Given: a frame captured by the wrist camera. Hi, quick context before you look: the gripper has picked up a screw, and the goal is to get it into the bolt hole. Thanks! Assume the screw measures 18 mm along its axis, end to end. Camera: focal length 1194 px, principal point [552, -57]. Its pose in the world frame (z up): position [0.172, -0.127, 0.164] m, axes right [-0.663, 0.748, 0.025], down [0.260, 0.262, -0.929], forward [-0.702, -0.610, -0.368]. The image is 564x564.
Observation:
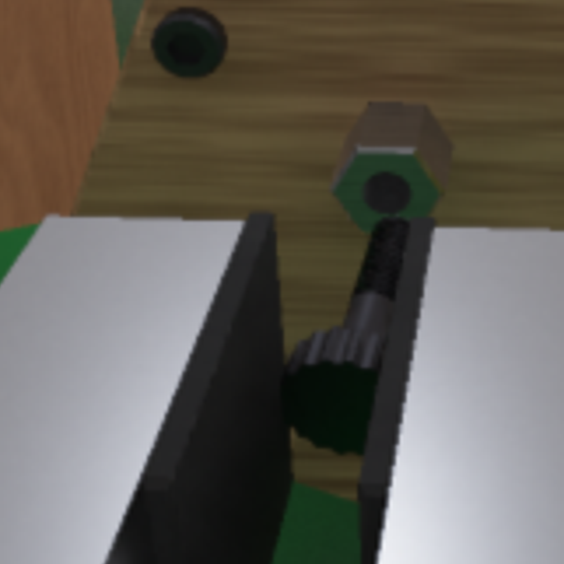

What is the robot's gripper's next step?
Tilt the screw's tail end 3 degrees right and 8 degrees closer to the camera, pivoting on its tip. Shift the screw 2 mm left and 4 mm farther from the camera. Then guide it straight in.

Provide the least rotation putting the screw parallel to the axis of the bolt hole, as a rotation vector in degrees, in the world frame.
[5, -5, 5]

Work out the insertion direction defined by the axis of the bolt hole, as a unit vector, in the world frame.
[-0.75, -0.66, 0.00]

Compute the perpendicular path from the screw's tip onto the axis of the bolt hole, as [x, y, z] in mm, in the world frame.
[1.6, -1.9, -4.0]
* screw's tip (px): [396, 232]
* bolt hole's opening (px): [386, 193]
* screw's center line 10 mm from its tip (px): [369, 324]
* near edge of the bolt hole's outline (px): [391, 172]
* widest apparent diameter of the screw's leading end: 49 px
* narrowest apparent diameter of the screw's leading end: 36 px
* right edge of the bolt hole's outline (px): [411, 198]
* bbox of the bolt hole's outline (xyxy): [362, 172, 411, 214]
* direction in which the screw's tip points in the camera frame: [0.09, -0.47, 0.88]
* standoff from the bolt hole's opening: 12 mm
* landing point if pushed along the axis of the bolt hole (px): [413, 156]
